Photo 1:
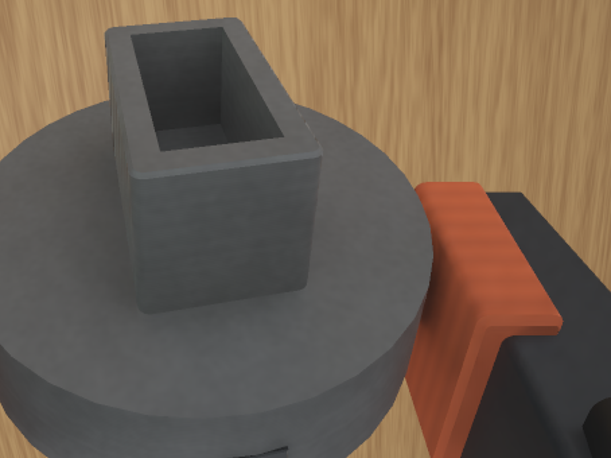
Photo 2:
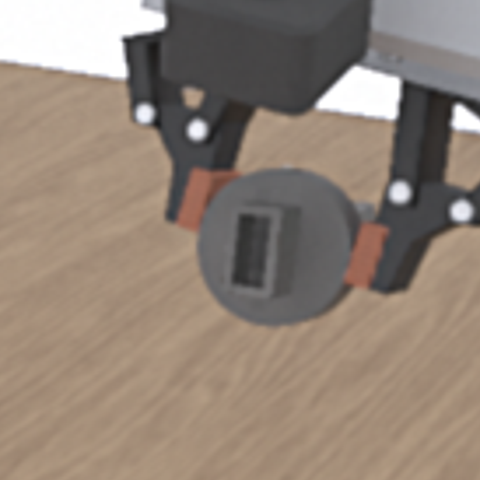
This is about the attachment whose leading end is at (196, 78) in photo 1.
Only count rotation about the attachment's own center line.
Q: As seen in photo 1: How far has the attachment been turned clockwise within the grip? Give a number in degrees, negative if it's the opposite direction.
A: -11
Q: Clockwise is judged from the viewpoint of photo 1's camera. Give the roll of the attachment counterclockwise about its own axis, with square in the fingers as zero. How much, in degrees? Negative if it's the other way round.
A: 11
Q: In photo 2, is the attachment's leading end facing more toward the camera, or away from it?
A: Toward
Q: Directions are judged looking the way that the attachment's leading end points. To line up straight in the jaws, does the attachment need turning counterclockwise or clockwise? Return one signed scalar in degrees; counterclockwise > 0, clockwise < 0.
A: 11
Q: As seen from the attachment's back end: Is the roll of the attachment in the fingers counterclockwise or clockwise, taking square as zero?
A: Clockwise
